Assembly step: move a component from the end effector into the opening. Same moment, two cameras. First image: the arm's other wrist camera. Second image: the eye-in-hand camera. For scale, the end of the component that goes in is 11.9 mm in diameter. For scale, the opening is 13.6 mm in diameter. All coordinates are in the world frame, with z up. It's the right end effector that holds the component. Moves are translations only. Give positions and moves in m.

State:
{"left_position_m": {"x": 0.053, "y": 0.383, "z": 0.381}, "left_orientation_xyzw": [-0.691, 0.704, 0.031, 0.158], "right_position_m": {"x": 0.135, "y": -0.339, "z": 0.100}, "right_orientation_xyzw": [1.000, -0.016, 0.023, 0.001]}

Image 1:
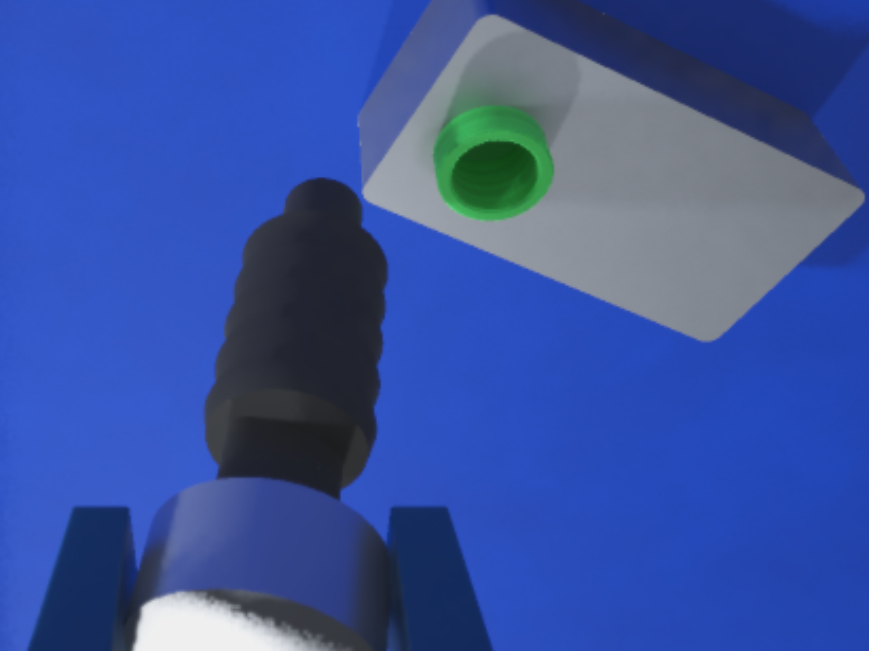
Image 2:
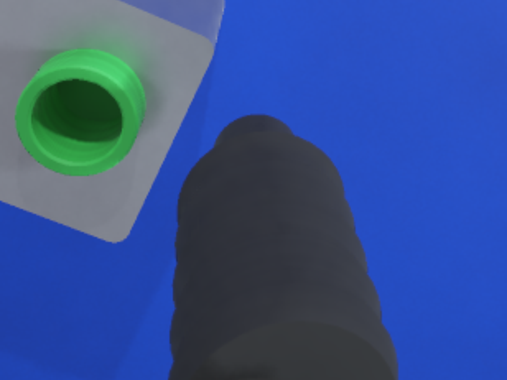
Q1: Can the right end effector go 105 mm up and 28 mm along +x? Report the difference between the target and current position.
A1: {"x": 0.028, "y": 0.000, "z": 0.105}
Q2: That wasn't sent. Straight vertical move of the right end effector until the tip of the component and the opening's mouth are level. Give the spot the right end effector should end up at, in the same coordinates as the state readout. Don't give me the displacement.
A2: {"x": 0.135, "y": -0.339, "z": 0.090}
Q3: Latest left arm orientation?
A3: [-0.691, 0.704, 0.031, 0.158]
